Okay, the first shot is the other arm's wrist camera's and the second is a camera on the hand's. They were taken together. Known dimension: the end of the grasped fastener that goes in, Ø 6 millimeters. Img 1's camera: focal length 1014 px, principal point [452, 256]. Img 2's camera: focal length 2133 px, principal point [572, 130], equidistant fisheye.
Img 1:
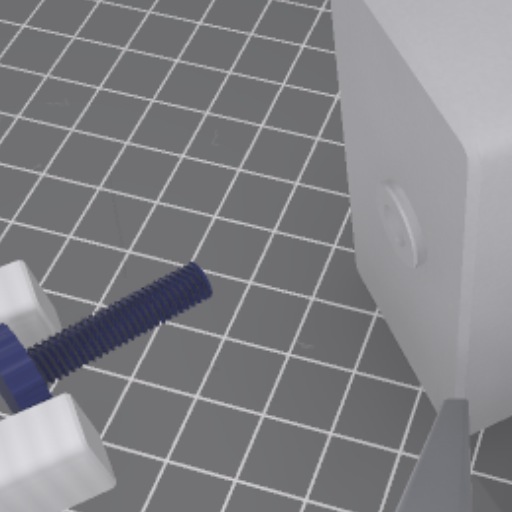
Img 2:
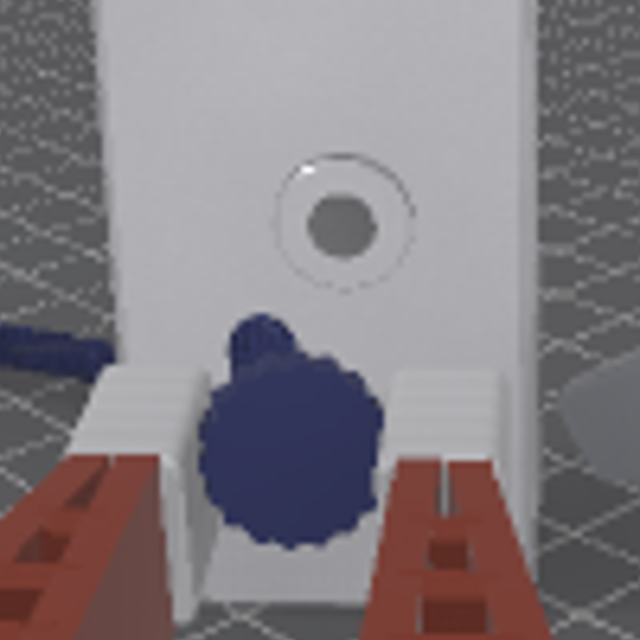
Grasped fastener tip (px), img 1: [201, 279]
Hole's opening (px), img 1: [394, 226]
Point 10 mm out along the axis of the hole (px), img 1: [332, 251]
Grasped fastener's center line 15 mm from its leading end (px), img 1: [105, 331]
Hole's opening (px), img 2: [342, 226]
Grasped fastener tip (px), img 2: [261, 346]
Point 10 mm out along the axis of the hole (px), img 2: [331, 264]
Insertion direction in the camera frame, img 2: [0.00, -0.31, 0.95]
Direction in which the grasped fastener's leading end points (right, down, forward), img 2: [-0.23, -0.18, 0.96]
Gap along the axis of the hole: 28.4 mm
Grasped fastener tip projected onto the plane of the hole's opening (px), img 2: [300, 230]
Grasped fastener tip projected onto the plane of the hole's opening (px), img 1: [382, 207]
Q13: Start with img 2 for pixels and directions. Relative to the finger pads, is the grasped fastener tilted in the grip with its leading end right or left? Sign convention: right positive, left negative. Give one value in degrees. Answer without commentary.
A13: -13.0
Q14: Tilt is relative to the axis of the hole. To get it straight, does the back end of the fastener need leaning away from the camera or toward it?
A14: Away from the camera
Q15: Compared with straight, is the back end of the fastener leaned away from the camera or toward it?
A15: Toward the camera
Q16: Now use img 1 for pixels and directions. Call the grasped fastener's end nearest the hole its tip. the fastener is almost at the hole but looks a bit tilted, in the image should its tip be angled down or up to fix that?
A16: its tip should be angled down.
